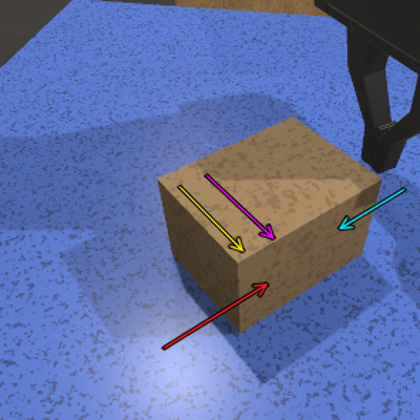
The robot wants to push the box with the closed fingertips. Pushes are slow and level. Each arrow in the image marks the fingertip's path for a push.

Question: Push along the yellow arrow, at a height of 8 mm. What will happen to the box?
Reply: It slides, and turns counterclockwise by about 45° (seen from above).
